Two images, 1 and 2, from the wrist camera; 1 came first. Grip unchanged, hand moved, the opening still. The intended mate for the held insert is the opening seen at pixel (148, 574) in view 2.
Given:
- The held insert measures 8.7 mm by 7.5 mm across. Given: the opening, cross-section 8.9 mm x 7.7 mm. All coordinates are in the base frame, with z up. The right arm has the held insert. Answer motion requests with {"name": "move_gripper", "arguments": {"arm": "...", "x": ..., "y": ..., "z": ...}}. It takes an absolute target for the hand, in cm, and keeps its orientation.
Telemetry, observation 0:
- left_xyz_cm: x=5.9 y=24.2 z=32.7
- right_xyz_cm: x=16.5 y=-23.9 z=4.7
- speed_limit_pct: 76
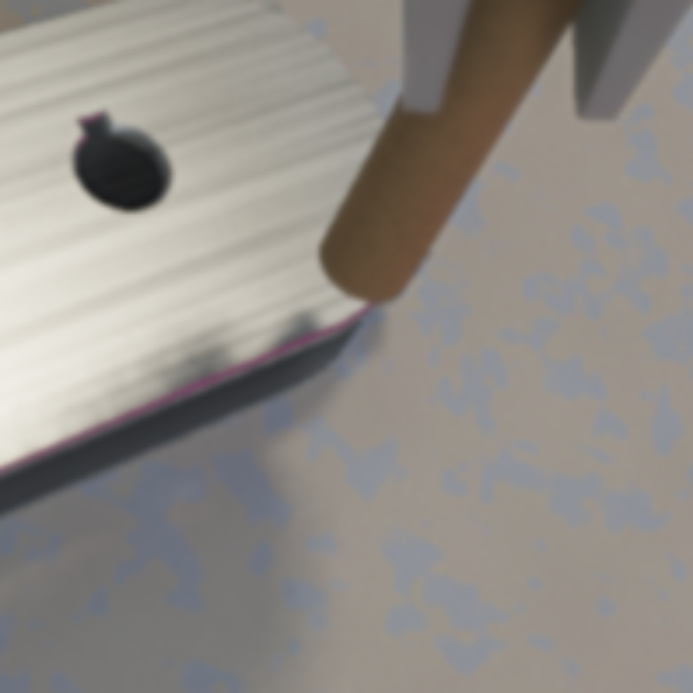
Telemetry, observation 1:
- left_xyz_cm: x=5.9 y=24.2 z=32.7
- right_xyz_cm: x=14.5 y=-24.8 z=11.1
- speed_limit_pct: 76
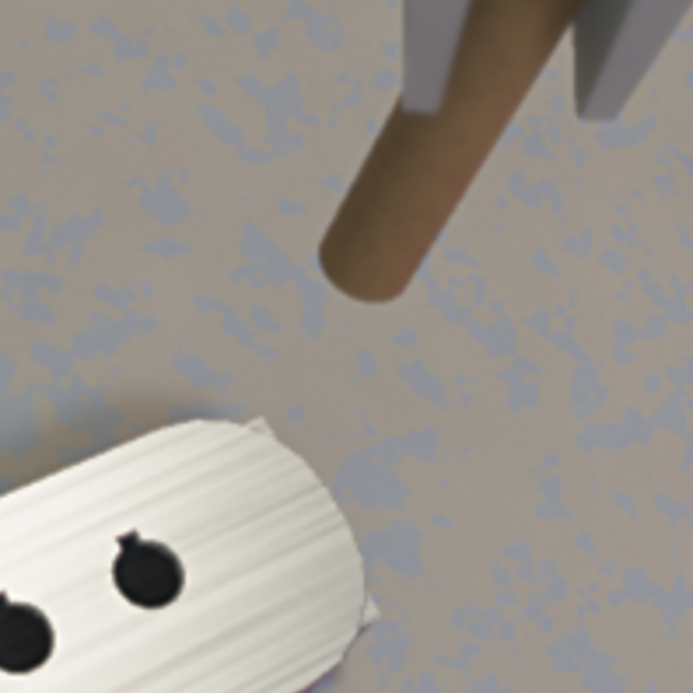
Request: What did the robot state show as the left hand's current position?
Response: x=5.9 y=24.2 z=32.7

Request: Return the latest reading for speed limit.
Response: 76%

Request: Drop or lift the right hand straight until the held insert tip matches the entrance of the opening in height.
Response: {"name": "move_gripper", "arguments": {"arm": "right", "x": 14.5, "y": -24.8, "z": 3.8}}

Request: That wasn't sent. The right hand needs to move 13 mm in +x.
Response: {"name": "move_gripper", "arguments": {"arm": "right", "x": 15.8, "y": -24.8, "z": 11.1}}

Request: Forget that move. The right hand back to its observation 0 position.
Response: {"name": "move_gripper", "arguments": {"arm": "right", "x": 16.5, "y": -23.9, "z": 4.7}}
